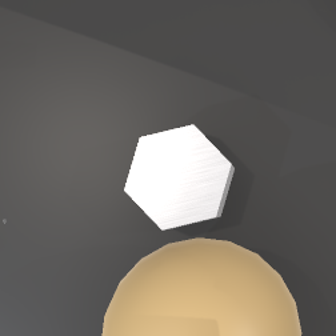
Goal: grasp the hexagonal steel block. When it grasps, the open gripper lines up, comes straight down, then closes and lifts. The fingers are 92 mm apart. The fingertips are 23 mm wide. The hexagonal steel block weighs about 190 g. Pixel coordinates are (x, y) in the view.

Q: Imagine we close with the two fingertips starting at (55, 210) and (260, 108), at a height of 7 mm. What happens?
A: It's held firmly, and lifts cleanly.
